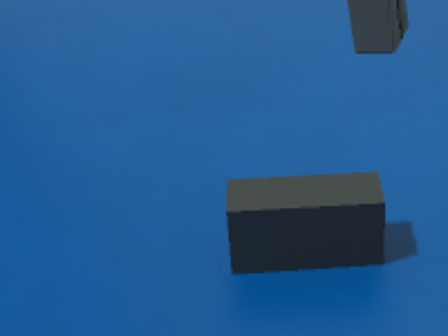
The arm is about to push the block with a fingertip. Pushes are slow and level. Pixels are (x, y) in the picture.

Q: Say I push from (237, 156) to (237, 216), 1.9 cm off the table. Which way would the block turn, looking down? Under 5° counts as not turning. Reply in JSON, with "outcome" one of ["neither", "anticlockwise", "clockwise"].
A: {"outcome": "anticlockwise"}
